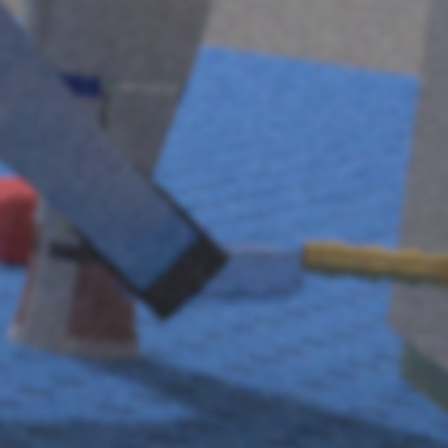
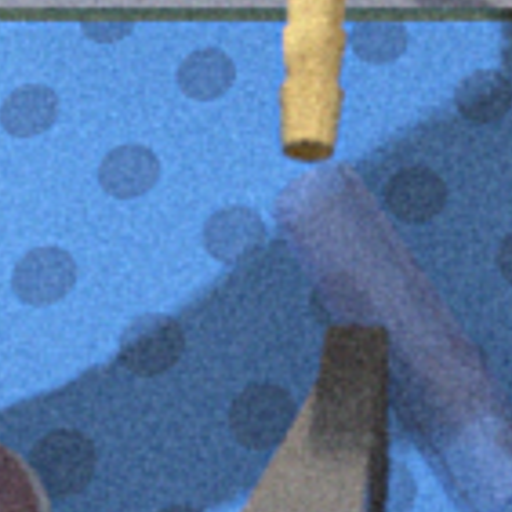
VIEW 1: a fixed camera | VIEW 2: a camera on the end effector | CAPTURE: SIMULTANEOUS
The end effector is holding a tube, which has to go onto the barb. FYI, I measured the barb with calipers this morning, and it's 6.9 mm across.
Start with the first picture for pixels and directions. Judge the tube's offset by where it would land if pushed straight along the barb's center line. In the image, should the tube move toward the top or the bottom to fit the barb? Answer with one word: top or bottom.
top

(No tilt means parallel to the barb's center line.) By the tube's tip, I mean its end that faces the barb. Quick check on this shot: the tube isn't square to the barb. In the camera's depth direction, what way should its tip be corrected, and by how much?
Toward the camera, 33.1°

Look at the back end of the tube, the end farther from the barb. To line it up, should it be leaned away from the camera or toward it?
Away

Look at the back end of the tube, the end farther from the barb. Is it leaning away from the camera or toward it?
Toward it
